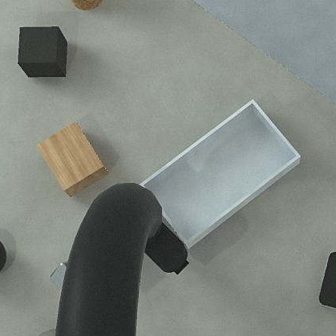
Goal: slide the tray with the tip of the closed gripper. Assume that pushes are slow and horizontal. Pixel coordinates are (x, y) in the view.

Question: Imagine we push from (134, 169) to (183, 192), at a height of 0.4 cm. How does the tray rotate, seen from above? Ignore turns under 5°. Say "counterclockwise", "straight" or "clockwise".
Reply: counterclockwise

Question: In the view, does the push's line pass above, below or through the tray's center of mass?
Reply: Below it

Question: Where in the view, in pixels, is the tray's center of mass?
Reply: (221, 174)

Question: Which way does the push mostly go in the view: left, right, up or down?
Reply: right
